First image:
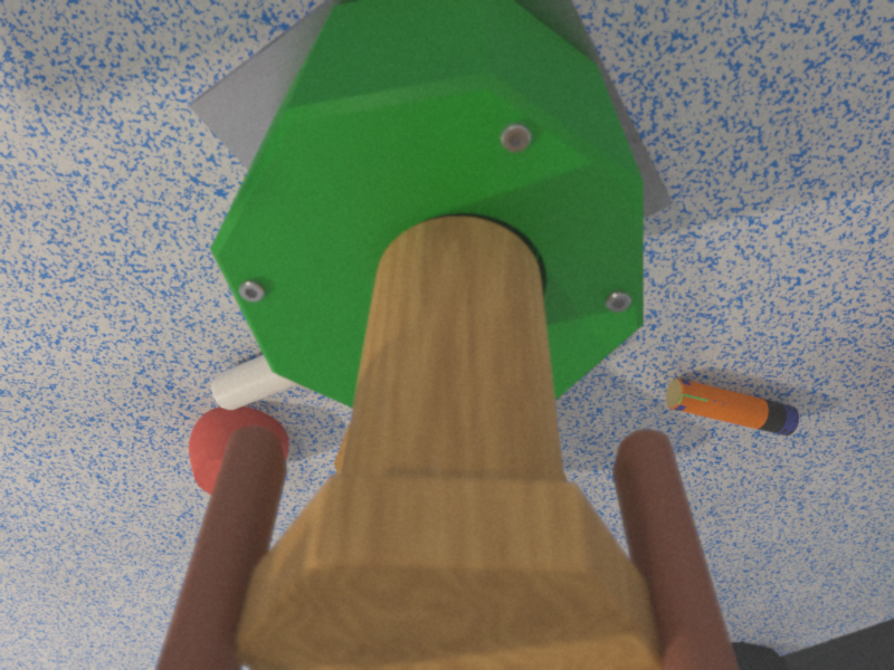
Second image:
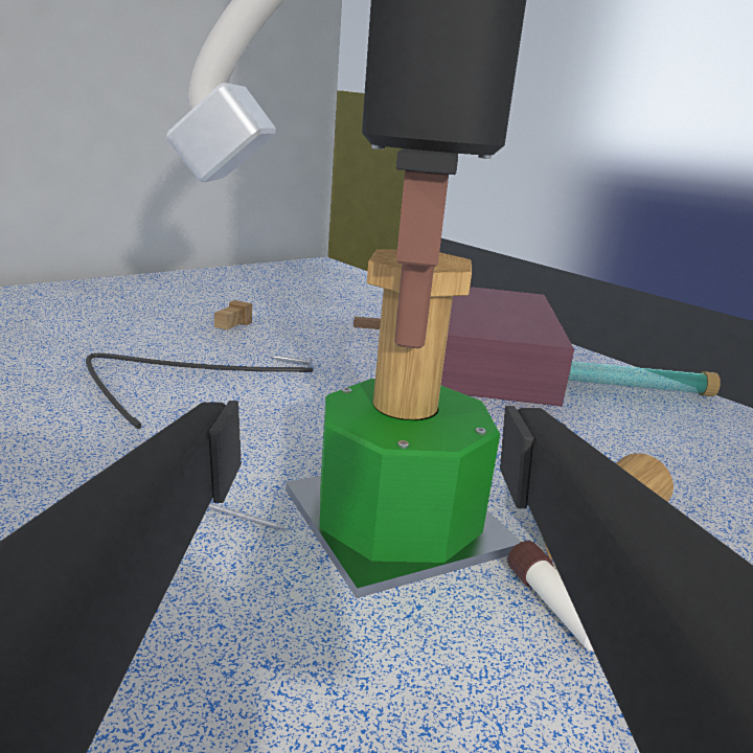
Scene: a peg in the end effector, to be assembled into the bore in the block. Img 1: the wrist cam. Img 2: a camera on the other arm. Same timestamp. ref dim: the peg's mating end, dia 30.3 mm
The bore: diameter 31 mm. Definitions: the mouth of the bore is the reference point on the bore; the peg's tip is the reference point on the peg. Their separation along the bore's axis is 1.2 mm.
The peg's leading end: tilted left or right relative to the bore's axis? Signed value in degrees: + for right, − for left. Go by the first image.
0.7
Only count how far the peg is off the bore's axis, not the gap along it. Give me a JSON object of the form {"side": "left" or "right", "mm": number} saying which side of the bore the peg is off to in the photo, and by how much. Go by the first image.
{"side": "left", "mm": 1}
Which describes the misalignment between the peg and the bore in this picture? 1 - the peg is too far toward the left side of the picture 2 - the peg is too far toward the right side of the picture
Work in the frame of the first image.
1
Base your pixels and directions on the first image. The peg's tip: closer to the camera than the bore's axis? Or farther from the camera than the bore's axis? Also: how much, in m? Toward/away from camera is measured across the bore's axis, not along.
0.000 m
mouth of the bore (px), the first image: (463, 284)
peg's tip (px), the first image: (458, 286)
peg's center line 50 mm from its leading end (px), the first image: (451, 522)
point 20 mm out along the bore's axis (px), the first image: (463, 358)
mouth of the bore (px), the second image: (406, 405)
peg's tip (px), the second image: (405, 404)
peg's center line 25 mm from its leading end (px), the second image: (410, 354)
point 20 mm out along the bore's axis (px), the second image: (410, 366)
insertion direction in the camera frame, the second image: [-0.08, 0.92, 0.38]
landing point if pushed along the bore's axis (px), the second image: (405, 406)
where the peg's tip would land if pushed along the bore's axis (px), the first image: (458, 282)
